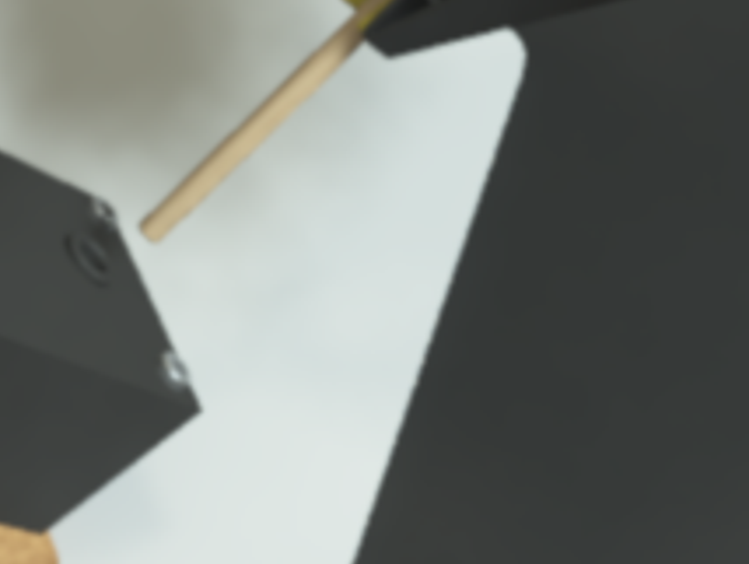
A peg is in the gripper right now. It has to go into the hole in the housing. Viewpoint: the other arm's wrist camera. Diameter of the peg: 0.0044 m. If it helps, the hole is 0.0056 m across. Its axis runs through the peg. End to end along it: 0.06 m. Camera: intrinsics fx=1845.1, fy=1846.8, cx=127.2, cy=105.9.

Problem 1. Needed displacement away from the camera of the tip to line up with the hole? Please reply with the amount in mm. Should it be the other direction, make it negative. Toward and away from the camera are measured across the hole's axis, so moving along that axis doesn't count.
-3.3
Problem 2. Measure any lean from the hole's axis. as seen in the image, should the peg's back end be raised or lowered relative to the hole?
it should be lowered.
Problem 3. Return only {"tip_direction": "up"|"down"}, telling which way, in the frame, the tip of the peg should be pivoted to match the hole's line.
{"tip_direction": "up"}
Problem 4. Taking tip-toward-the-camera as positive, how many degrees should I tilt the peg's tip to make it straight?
-4 degrees
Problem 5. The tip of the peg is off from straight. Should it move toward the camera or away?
away
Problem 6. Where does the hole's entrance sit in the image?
[94, 255]
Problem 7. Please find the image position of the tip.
[147, 235]
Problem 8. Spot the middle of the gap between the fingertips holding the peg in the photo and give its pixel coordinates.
[359, 20]
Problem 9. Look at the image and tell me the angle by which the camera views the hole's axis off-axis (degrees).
68°
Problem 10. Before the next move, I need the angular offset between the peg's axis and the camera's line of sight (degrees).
74°
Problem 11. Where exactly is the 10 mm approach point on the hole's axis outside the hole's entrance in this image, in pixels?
[141, 216]
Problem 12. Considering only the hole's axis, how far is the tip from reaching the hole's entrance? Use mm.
7.6 mm
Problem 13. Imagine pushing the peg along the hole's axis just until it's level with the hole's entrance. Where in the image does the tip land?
[111, 264]
